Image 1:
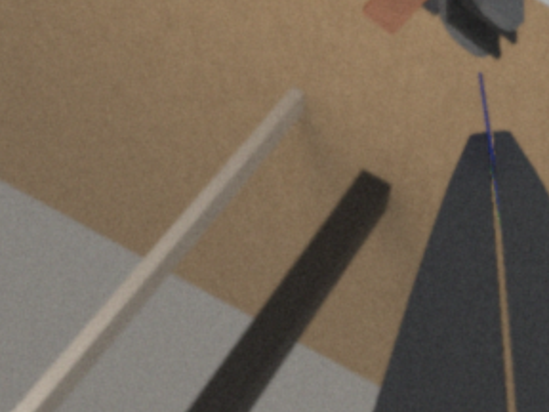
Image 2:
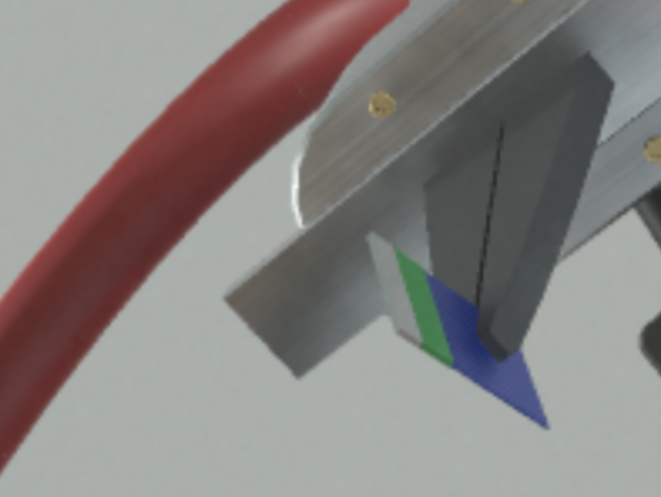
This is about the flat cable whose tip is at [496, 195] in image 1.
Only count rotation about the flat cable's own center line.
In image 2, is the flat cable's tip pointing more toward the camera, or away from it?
toward

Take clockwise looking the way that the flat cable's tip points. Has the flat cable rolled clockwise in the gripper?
no
